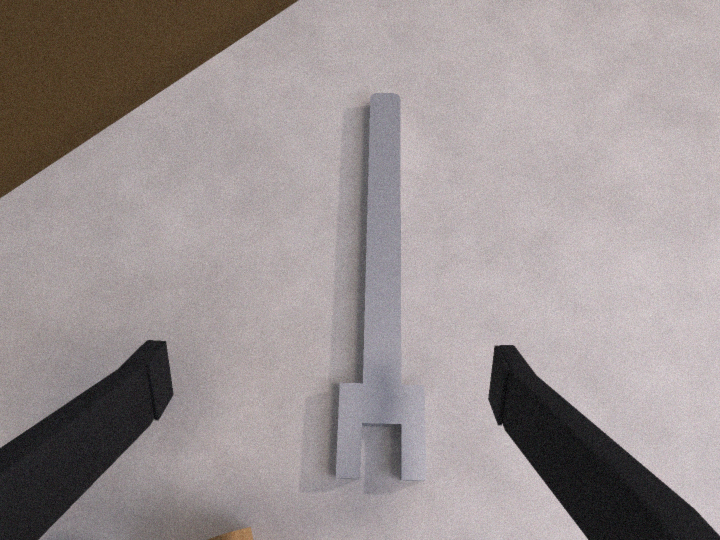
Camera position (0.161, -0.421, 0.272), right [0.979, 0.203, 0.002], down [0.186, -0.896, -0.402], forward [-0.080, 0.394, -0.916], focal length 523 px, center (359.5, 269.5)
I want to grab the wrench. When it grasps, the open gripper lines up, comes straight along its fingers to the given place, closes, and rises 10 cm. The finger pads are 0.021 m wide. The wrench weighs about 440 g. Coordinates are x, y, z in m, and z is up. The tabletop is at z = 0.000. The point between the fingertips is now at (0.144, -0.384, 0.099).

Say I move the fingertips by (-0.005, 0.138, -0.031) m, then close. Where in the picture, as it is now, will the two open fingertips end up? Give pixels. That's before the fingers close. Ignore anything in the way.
(277, 107) and (494, 110)

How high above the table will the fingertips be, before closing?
0.068 m

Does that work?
No.
